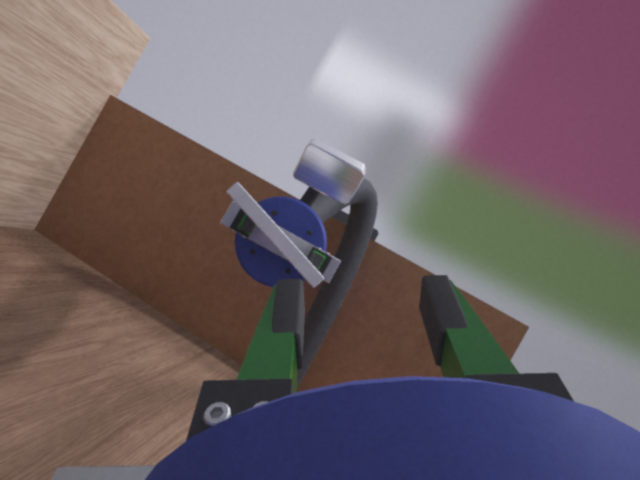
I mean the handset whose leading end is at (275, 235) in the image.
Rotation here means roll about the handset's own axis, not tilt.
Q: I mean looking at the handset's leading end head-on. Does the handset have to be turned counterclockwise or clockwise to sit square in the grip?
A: Counterclockwise

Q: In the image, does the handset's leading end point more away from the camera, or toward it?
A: Toward
